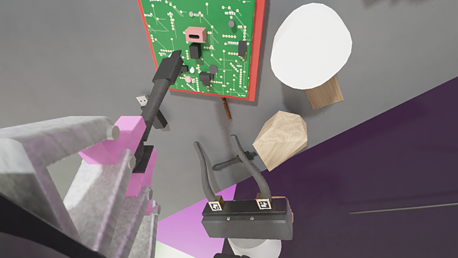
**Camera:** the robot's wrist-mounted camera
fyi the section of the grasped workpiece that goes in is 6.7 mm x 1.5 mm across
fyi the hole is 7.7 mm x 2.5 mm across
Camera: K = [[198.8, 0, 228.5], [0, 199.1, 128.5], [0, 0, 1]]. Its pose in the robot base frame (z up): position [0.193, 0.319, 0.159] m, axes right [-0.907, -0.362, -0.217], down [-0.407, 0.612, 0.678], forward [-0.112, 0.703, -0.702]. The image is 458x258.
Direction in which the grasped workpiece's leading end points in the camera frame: [0.19, -0.87, 0.46]
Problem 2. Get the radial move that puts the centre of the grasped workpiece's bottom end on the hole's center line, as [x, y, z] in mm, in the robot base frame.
[-1.3, -0.2, 0.0]
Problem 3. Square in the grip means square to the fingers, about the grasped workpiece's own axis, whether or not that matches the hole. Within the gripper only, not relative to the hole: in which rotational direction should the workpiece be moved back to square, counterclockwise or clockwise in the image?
Clockwise
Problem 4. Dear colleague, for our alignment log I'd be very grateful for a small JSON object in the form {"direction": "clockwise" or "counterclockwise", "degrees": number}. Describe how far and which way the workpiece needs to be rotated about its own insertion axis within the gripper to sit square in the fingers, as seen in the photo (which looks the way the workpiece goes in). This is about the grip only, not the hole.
{"direction": "clockwise", "degrees": 17}
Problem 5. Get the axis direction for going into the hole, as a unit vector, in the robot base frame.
[0.00, 0.00, -1.00]
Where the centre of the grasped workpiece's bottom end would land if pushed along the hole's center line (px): (192, 36)
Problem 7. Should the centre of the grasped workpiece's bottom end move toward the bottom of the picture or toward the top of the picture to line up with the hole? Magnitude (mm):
0 mm
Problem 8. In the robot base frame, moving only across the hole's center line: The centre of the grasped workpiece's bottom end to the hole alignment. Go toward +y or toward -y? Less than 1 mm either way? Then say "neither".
neither
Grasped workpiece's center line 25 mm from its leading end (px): (162, 83)
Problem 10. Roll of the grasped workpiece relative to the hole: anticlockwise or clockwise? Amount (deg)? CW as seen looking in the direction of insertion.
17 deg anticlockwise
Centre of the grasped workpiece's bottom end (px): (177, 51)
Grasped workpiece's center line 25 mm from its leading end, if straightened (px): (157, 71)
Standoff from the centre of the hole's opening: 26 mm
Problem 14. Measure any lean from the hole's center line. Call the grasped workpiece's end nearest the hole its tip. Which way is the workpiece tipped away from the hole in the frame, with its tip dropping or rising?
rising
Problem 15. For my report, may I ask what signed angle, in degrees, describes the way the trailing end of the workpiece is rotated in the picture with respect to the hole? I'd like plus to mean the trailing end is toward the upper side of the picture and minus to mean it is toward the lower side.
-18°
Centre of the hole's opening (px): (194, 36)
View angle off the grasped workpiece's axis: 47 deg
